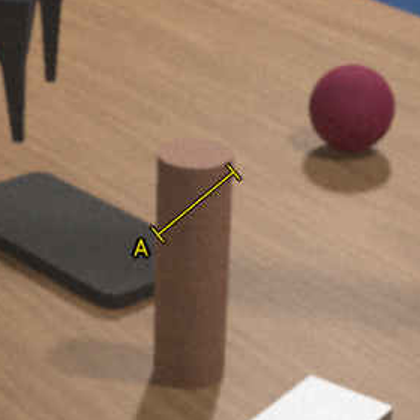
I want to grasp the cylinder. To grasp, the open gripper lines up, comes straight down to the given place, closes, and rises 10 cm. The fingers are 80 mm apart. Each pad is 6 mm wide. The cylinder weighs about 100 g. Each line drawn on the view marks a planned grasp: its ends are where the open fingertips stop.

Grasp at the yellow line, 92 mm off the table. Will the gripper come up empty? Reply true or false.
false
